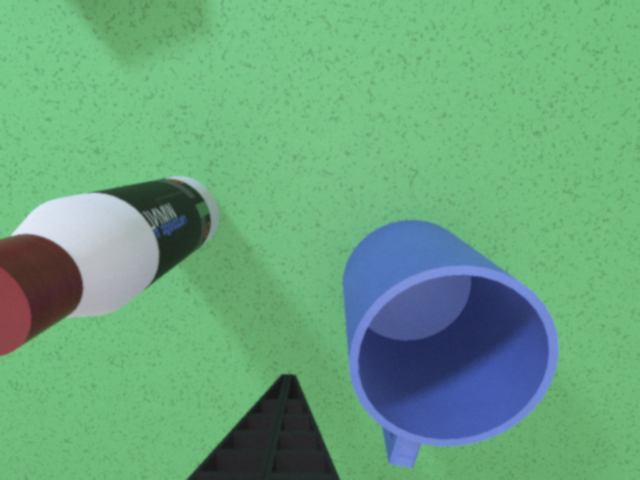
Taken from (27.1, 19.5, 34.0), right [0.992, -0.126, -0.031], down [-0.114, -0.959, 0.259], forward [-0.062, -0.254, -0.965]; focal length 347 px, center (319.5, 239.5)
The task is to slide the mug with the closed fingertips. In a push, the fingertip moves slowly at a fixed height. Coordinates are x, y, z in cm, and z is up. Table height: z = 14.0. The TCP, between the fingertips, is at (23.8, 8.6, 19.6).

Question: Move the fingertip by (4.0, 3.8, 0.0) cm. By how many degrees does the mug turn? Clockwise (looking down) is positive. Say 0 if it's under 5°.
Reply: 28

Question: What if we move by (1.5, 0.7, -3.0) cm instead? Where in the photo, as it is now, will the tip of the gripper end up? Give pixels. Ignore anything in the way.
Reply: (319, 337)

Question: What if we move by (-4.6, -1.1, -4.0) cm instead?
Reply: (225, 364)

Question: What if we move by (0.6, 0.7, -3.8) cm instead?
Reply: (305, 331)

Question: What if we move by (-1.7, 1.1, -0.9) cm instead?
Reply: (254, 358)

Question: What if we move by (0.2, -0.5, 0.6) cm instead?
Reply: (292, 403)
